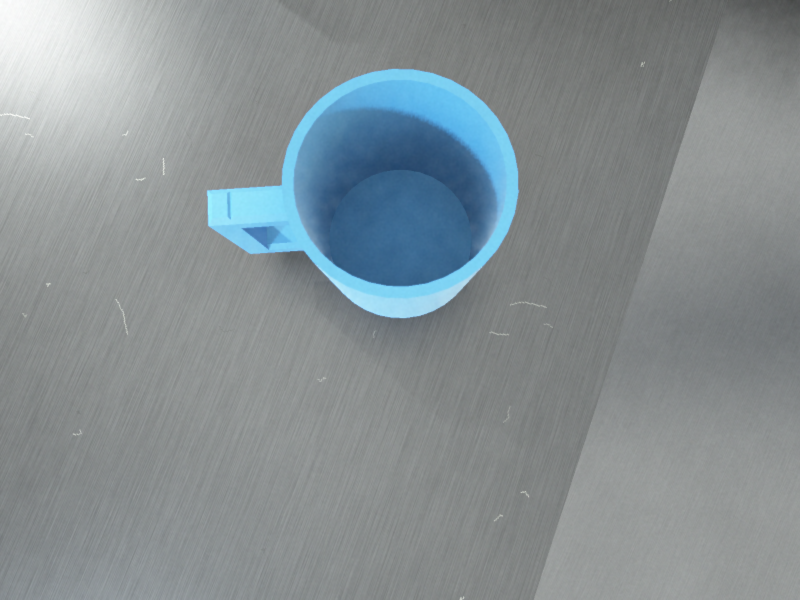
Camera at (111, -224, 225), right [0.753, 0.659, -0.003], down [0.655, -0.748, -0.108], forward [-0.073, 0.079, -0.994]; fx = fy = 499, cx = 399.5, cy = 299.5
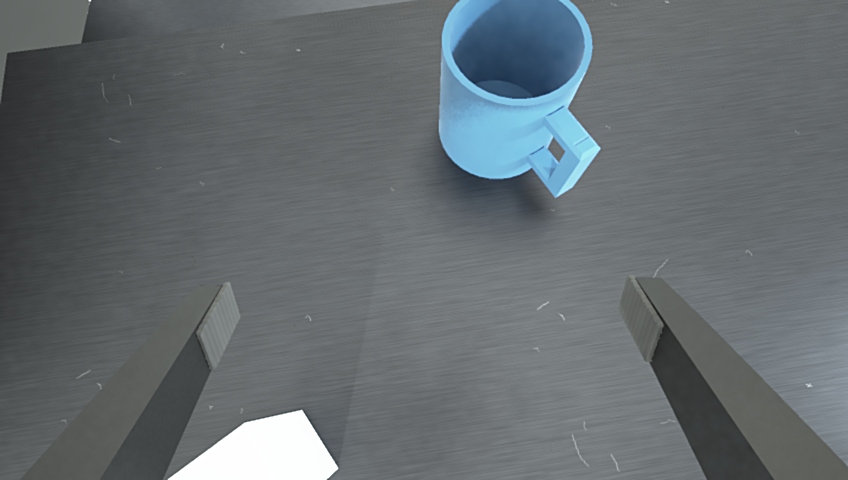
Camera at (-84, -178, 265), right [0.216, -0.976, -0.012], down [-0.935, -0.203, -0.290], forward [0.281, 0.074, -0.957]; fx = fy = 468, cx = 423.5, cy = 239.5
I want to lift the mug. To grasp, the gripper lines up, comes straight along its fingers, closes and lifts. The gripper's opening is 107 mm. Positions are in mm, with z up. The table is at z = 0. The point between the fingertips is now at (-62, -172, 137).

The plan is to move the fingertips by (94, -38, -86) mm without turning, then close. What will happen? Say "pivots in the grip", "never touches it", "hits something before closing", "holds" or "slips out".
holds
